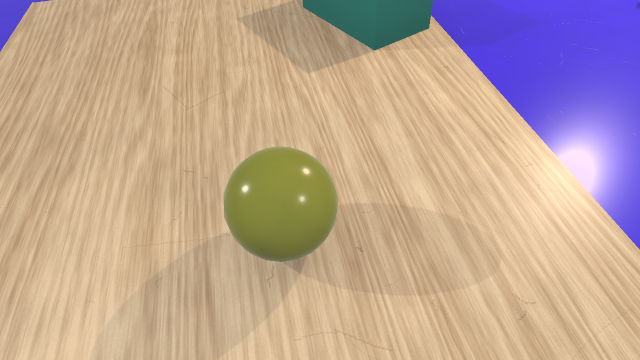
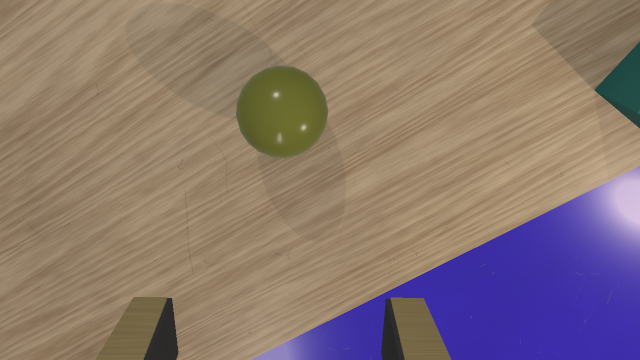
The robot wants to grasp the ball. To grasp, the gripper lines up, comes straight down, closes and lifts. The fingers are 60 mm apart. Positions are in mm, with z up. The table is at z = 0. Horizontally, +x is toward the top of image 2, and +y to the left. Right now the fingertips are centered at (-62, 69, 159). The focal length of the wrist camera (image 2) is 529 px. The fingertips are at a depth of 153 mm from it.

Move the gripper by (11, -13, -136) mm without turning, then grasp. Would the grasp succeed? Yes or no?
No

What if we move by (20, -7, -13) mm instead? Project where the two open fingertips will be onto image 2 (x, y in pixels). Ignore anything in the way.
(202, 240) and (404, 241)

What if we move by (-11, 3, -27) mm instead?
(189, 299) and (363, 299)

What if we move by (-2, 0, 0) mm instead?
(176, 329) and (383, 329)

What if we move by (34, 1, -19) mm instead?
(174, 192) and (377, 193)

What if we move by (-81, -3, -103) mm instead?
(242, 317) and (356, 317)

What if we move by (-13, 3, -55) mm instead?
(204, 258) and (357, 259)

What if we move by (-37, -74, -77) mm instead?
(387, 274) and (519, 275)
